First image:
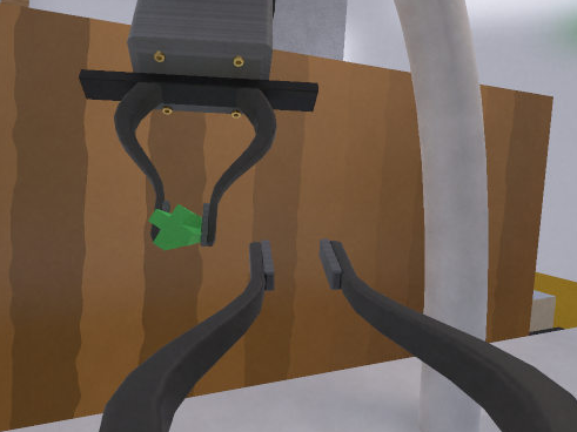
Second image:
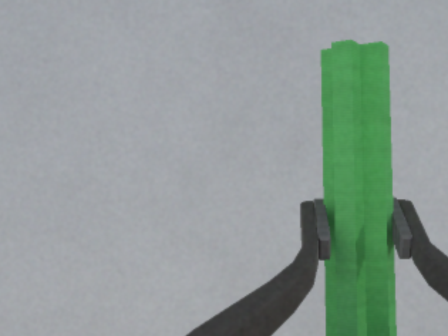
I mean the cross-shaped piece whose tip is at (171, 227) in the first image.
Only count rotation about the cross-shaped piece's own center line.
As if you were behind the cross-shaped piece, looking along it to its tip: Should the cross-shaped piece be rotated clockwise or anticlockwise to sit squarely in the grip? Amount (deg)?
29° clockwise
